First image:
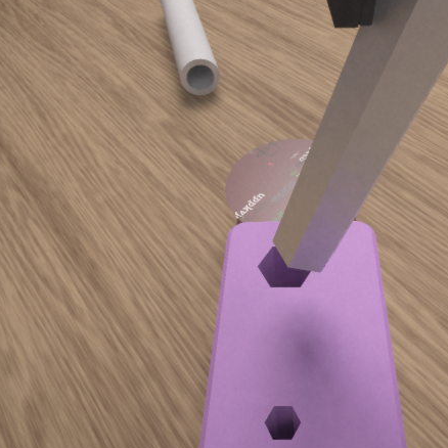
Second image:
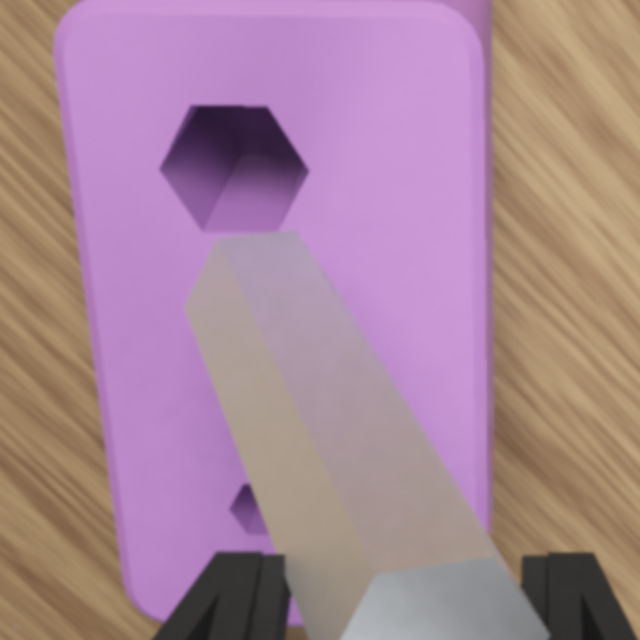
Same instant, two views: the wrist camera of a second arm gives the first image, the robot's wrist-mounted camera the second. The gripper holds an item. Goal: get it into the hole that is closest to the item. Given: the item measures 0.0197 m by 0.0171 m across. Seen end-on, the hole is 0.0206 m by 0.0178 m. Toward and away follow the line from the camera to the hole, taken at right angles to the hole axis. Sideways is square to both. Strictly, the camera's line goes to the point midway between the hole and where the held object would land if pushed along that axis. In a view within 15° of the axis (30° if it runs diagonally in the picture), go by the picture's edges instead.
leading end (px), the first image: (303, 246)
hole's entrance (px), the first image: (286, 266)
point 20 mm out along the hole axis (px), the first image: (283, 231)
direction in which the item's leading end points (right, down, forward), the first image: [-0.28, 0.63, 0.72]
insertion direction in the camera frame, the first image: [0.02, 0.64, 0.77]
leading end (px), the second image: (262, 298)
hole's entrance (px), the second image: (234, 170)
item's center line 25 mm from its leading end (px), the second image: (298, 371)
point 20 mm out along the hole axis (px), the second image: (209, 219)
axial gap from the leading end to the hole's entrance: 24 mm
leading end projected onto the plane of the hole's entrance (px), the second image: (286, 234)
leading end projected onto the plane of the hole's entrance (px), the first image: (304, 287)
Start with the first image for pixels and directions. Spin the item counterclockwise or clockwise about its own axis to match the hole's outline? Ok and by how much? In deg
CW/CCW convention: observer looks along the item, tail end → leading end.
0°
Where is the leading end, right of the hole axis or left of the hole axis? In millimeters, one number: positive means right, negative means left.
+6
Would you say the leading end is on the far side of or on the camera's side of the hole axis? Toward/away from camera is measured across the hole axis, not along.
camera's side
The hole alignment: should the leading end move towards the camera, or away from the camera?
away
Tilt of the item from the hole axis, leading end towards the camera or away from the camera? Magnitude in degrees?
1° towards
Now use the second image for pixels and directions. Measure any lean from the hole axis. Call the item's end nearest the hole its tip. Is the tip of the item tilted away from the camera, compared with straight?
Yes
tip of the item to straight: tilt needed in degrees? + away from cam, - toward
-9°
